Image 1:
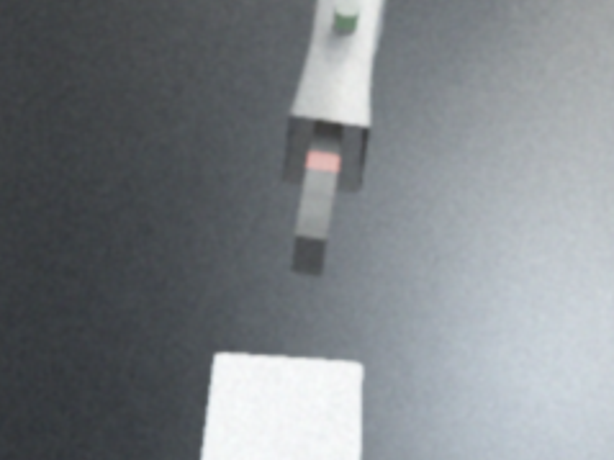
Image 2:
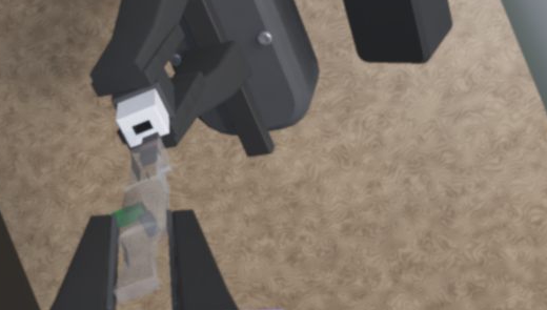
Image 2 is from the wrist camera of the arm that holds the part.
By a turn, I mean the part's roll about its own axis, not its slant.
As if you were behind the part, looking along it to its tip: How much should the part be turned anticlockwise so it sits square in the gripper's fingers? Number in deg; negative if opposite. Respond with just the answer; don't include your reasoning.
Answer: -21

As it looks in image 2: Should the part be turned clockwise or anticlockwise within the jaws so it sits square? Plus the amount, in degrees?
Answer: clockwise, 21°

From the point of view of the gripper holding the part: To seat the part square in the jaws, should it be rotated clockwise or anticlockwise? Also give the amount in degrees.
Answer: clockwise, 21°

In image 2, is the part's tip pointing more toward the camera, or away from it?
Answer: away

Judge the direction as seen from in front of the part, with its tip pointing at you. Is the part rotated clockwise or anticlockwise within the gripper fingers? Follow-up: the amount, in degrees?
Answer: clockwise, 21°
